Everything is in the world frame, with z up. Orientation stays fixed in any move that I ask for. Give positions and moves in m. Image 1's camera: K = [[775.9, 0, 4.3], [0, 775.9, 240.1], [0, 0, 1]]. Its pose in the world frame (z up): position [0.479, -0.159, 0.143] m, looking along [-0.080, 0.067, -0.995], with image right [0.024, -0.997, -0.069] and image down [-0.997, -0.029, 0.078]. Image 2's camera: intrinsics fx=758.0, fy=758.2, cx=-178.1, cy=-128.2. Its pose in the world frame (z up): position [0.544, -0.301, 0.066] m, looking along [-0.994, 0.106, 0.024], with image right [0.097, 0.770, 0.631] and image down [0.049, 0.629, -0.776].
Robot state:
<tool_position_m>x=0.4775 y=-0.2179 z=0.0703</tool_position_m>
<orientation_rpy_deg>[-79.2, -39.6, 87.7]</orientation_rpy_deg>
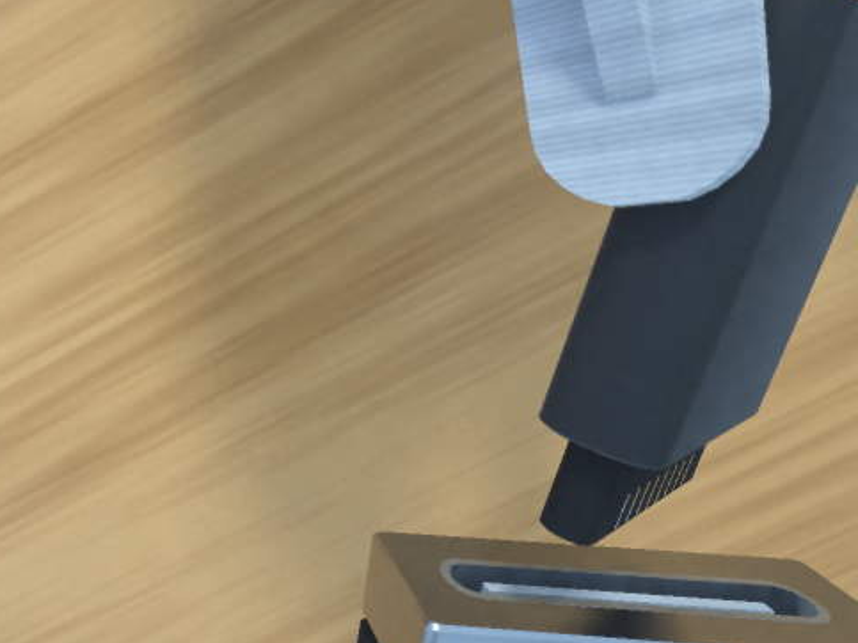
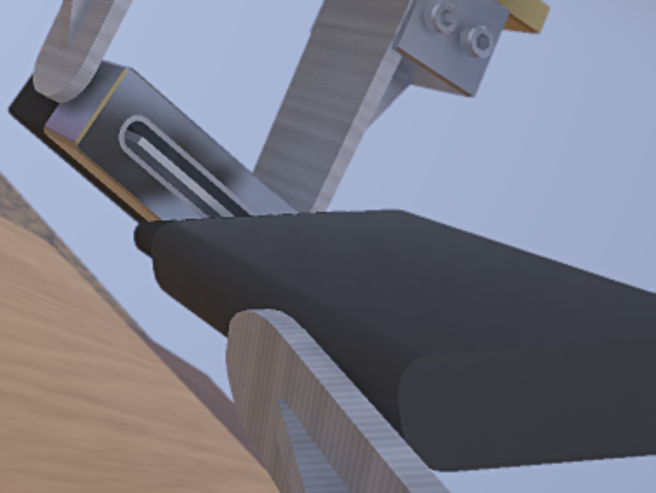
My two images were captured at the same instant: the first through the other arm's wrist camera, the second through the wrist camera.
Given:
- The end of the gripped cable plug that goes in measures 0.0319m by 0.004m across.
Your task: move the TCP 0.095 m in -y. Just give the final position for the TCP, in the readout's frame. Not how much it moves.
x=0.4775 y=-0.3129 z=0.0703
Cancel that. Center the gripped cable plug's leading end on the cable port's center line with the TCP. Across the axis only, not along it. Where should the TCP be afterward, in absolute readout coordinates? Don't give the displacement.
x=0.4772 y=-0.2187 z=0.0722
